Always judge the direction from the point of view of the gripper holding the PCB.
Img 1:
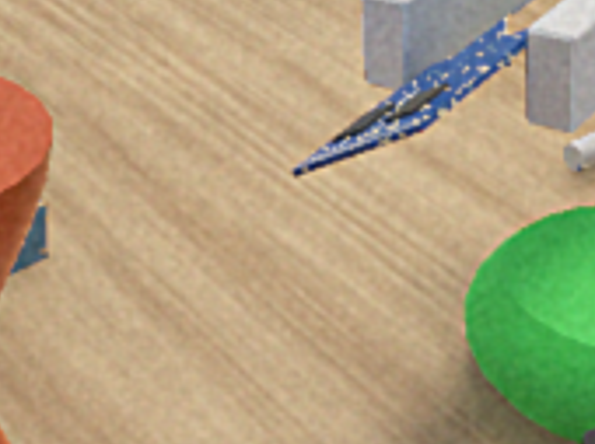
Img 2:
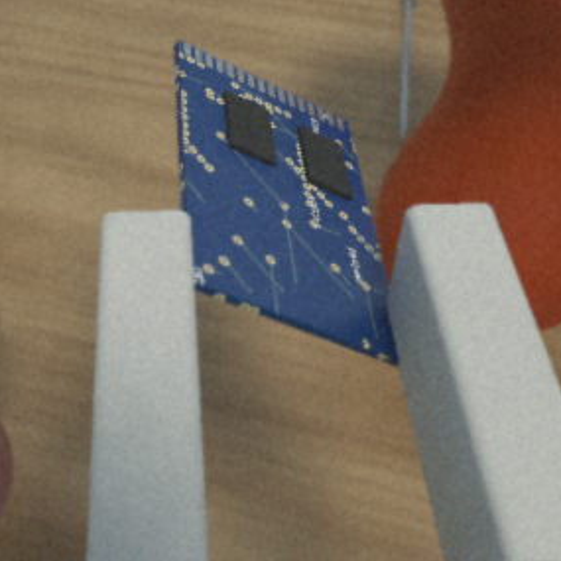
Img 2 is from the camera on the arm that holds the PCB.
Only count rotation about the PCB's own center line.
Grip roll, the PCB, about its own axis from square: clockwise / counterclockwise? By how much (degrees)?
Clockwise, 30.7°
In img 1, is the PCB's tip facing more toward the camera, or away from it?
Toward
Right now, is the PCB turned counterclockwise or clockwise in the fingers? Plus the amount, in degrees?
Clockwise, 30.7°
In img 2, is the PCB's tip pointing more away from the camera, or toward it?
Away
